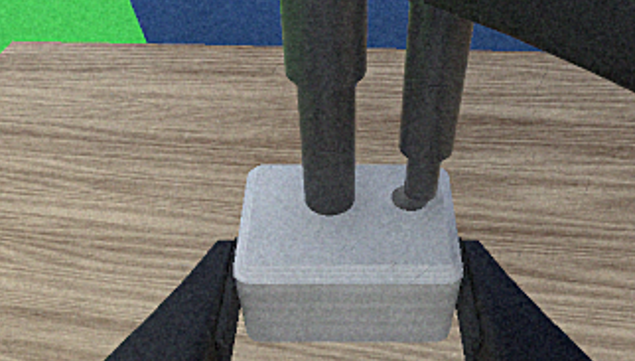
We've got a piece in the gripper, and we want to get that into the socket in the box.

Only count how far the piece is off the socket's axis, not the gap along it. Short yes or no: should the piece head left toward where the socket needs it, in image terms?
Yes
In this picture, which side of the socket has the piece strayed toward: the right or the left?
It has strayed toward the right.
